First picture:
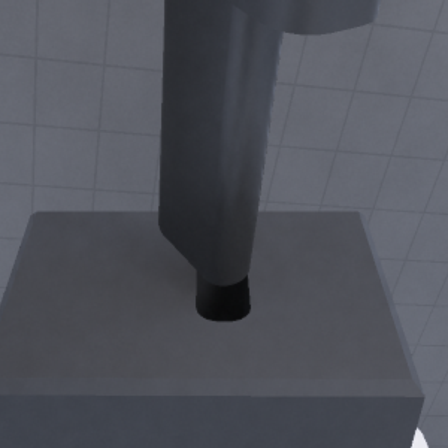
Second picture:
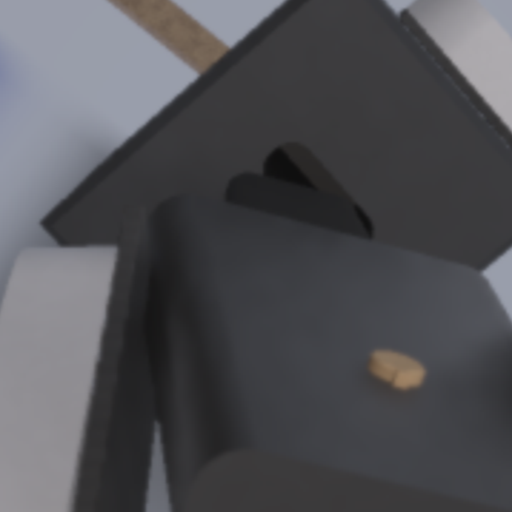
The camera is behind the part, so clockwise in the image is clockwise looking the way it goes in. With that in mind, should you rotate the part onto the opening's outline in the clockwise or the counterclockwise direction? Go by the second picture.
Rotate it in the clockwise direction.

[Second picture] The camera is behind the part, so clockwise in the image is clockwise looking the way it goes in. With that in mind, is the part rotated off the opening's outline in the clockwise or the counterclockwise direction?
It's rotated off in the counterclockwise direction.

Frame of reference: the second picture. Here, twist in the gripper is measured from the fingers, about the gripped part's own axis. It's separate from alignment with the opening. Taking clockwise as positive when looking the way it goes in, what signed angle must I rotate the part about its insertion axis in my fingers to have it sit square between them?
-18°

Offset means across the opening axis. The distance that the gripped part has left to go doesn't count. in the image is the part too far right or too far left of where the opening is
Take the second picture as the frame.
too far left

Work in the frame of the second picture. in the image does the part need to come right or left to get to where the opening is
right

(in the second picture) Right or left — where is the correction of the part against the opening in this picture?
Right

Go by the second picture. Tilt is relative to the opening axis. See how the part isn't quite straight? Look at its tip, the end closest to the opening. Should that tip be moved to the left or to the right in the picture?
Right

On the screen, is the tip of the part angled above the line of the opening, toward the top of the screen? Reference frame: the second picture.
Yes

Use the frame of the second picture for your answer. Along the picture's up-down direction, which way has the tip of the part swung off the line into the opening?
Upward

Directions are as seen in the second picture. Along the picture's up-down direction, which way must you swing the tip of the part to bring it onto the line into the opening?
Downward
